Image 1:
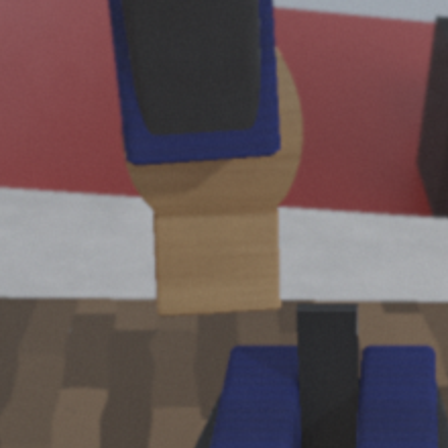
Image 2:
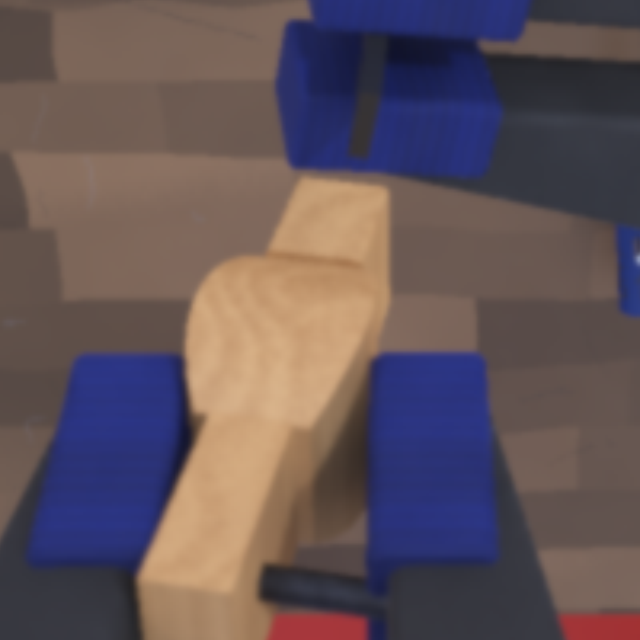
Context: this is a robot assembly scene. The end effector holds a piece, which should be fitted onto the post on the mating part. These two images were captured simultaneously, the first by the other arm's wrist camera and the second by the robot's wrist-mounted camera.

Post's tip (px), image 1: [327, 307]
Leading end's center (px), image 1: [219, 301]
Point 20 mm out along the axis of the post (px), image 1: [321, 124]
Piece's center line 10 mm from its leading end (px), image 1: [216, 207]
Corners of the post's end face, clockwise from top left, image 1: [297, 303], [358, 303], [357, 311], [295, 311]
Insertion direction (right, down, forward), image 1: [0.00, 0.94, 0.33]
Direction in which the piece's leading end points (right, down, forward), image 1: [0.00, 0.98, 0.19]
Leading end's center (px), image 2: [345, 240]
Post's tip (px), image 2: [364, 126]
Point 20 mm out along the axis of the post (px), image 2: [344, 289]
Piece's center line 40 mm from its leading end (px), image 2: [200, 622]
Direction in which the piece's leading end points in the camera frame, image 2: [0.19, -0.47, 0.86]
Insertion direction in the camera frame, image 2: [0.04, -0.51, 0.86]
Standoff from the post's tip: 0.0008 m
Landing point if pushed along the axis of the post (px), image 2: [346, 234]
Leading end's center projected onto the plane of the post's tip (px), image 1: [219, 309]

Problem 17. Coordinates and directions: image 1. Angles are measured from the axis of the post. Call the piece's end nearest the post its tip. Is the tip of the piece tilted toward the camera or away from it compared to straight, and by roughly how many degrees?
Toward the camera, 8°

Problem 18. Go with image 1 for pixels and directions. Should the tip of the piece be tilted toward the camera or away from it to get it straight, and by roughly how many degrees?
Away from the camera, 8°

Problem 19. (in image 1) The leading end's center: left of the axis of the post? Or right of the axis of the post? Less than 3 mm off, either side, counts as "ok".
Left

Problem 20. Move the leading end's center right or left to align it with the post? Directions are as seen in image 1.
Right

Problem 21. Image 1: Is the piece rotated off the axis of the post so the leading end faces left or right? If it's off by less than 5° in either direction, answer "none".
none

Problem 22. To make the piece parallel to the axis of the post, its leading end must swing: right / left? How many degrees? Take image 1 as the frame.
Right, 1°

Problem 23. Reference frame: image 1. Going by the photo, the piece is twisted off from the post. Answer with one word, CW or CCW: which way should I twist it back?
CW
